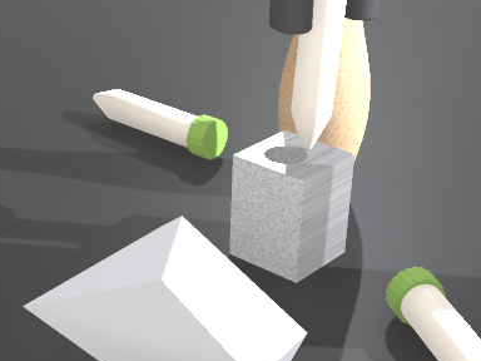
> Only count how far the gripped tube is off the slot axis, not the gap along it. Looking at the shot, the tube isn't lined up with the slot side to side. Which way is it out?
Right

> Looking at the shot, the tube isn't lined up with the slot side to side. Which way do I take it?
Left

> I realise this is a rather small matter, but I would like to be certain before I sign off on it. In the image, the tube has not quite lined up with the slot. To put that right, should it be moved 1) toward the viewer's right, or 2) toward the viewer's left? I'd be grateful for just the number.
2

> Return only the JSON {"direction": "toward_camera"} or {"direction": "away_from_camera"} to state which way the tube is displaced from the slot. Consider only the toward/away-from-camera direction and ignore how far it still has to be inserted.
{"direction": "away_from_camera"}

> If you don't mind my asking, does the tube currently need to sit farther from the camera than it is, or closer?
closer

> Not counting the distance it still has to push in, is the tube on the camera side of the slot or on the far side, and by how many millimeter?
On the far side, 6 mm.

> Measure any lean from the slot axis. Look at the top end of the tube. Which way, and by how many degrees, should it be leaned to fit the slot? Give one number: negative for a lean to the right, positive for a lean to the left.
+2°
